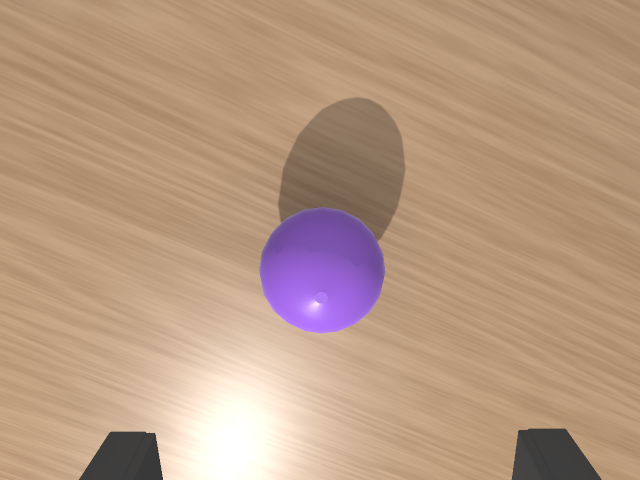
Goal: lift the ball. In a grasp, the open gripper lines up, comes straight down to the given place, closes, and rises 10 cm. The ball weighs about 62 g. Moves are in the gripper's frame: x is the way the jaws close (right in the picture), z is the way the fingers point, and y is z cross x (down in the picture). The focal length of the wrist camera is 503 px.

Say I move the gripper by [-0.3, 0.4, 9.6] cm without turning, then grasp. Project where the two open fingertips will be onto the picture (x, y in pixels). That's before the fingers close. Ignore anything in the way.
[230, 296] and [422, 293]

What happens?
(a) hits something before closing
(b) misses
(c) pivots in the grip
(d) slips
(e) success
b
